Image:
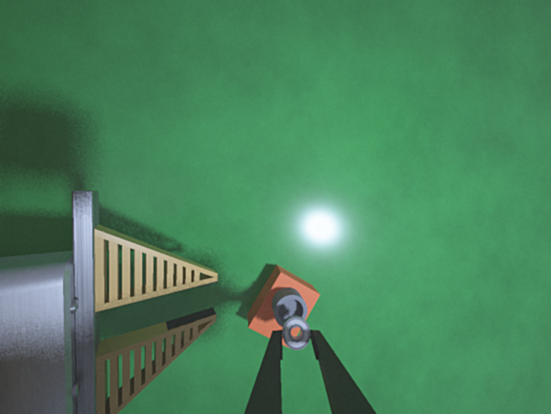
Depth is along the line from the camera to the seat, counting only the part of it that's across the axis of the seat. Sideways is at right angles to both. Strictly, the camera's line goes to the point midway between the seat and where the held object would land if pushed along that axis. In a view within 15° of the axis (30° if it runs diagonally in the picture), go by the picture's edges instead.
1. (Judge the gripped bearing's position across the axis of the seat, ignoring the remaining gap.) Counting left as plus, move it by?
-2.5 mm

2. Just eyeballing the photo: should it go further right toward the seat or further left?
It should go further right.

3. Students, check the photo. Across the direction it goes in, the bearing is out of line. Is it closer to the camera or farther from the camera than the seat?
Farther

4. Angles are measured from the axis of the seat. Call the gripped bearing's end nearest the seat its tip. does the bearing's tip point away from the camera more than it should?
yes

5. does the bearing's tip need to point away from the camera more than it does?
no
